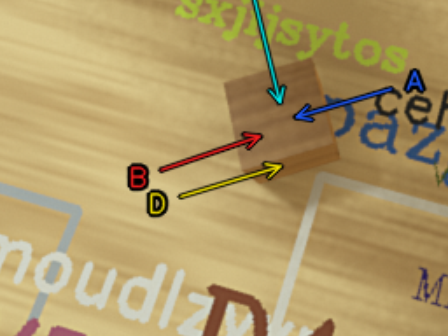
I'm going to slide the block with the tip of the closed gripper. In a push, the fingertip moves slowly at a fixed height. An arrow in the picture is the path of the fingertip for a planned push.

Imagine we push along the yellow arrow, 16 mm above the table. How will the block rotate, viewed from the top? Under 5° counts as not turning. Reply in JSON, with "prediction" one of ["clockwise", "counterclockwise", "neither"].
{"prediction": "counterclockwise"}
